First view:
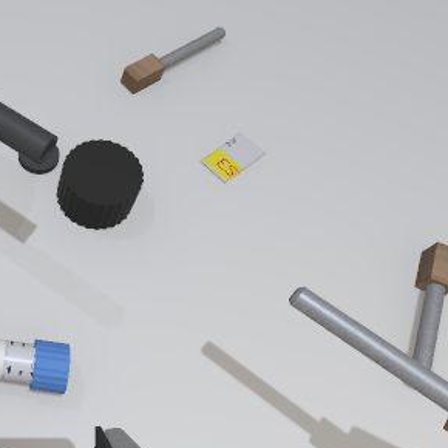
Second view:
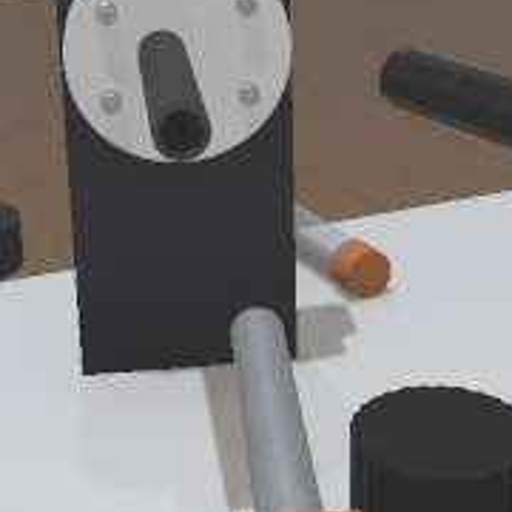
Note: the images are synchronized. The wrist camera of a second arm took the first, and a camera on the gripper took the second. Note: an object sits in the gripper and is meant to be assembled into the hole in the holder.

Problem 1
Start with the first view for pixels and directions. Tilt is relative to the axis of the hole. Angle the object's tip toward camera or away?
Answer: toward
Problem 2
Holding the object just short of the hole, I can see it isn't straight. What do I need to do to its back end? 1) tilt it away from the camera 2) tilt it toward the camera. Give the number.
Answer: 1
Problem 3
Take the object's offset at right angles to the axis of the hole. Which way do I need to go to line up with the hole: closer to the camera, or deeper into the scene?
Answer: Closer to the camera.
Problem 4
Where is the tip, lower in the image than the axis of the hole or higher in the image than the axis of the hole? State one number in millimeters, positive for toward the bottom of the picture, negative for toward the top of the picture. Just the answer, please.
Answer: -3
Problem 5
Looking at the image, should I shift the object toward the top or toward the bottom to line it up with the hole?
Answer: Shift it toward the bottom of the image.
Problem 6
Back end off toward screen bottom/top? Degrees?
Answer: Toward screen bottom, 2°
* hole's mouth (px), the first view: (47, 151)
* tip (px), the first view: (294, 293)
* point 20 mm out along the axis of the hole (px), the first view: (96, 181)
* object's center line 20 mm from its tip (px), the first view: (358, 336)
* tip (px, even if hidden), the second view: (256, 328)
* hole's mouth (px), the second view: (181, 132)
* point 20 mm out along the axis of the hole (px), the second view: (189, 165)
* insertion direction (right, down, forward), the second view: [-0.09, -0.27, 0.96]
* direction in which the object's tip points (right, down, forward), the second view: [-0.04, -0.27, 0.96]
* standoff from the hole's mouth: 88 mm
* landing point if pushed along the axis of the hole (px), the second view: (198, 131)
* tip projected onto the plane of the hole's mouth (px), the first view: (53, 145)
